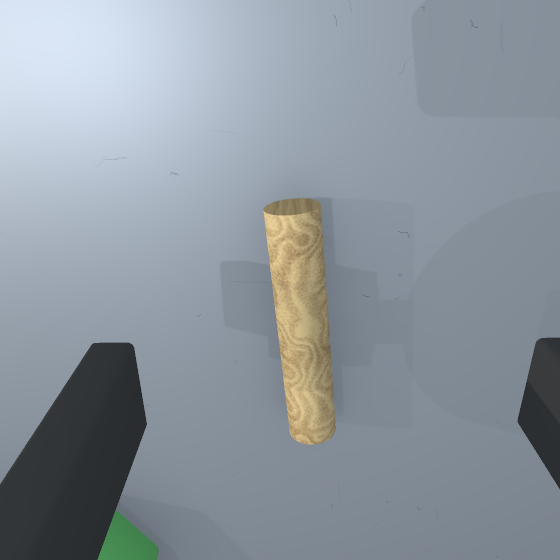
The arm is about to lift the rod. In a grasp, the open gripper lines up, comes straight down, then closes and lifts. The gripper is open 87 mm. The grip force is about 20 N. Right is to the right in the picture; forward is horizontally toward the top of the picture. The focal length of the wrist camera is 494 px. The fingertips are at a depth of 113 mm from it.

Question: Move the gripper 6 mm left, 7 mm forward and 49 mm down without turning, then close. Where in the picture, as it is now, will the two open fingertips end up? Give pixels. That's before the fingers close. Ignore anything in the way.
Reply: (160, 271) and (439, 267)

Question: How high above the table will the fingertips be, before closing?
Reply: 7 mm

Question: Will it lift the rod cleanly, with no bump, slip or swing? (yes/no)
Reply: yes

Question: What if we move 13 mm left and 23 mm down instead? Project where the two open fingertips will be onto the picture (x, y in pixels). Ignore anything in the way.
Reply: (116, 331) and (437, 328)

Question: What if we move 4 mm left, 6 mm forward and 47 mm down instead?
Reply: (165, 274) and (446, 270)
